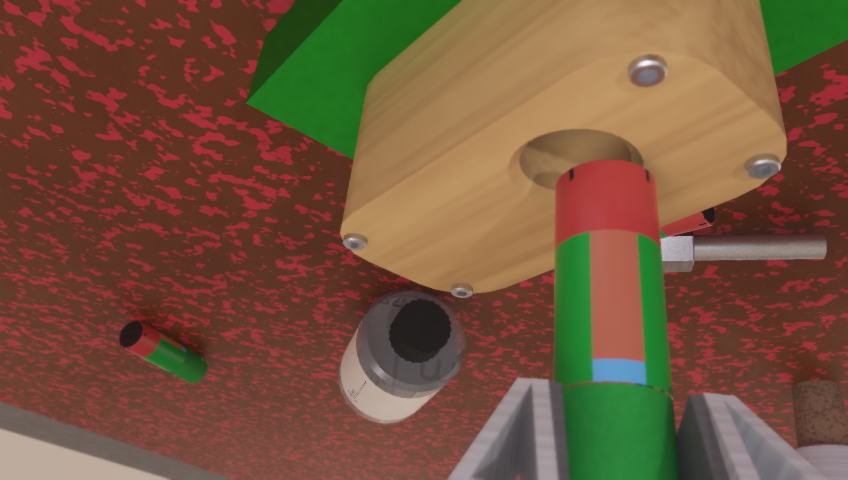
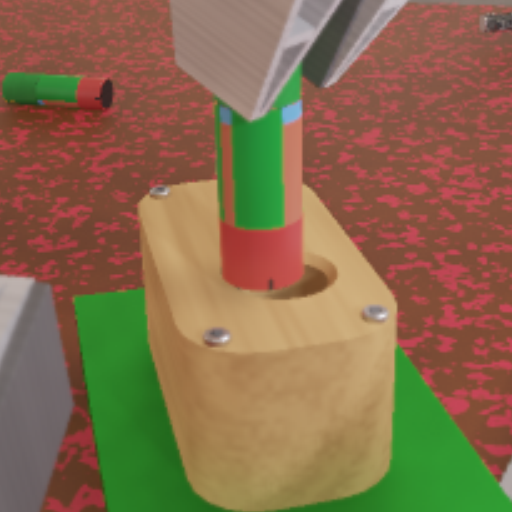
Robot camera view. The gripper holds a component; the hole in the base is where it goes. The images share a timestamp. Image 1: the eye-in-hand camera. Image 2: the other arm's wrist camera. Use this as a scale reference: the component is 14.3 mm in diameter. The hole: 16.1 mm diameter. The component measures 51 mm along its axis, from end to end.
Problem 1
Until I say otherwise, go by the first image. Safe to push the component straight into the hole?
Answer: Not yet. Move the component 4.2 mm left and 2.0 mm closer to the camera. Then guide it straight in.
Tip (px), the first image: [604, 186]
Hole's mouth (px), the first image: [574, 170]
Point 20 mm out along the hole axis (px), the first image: [575, 294]
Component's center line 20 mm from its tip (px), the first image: [609, 312]
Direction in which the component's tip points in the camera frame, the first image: [0.10, -0.87, 0.49]
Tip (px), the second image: [262, 273]
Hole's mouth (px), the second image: [283, 273]
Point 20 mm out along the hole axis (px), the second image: [280, 168]
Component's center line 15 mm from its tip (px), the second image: [260, 193]
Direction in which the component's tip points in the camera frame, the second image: [0.02, 0.95, 0.31]
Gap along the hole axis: 1.7 mm
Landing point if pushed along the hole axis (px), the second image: [262, 281]
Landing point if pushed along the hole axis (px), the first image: [604, 177]

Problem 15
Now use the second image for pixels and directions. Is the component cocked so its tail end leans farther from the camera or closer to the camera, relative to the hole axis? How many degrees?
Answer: 0 deg
